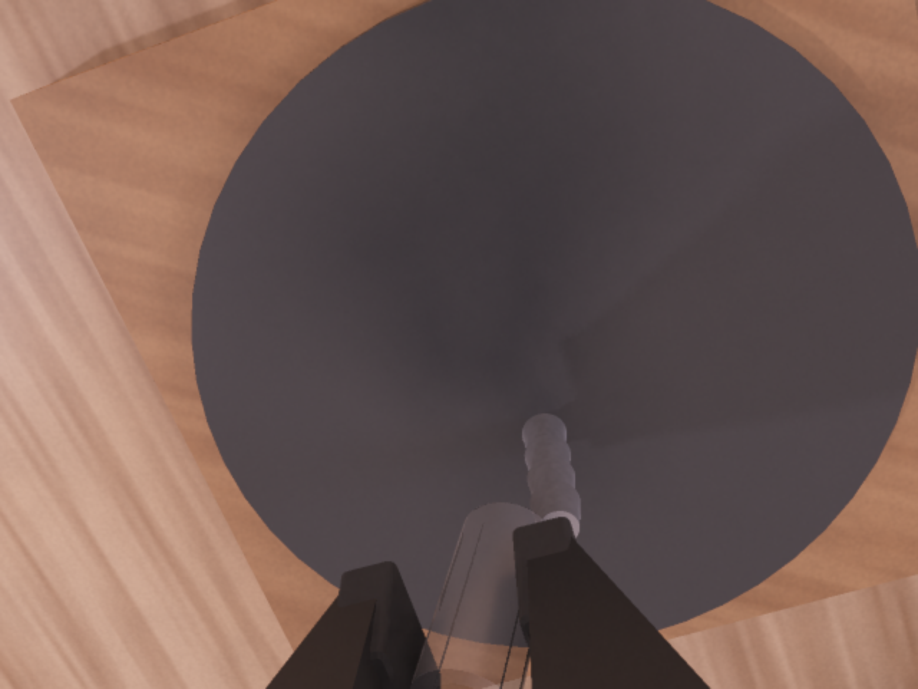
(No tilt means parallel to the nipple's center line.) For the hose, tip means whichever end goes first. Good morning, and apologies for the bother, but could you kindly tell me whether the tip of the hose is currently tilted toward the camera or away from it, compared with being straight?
Toward
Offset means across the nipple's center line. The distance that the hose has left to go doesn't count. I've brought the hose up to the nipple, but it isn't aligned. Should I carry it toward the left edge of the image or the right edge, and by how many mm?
The right edge, 6.4 mm
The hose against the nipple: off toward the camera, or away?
toward the camera
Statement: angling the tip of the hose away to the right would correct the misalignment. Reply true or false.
false
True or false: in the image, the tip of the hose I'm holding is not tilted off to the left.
True
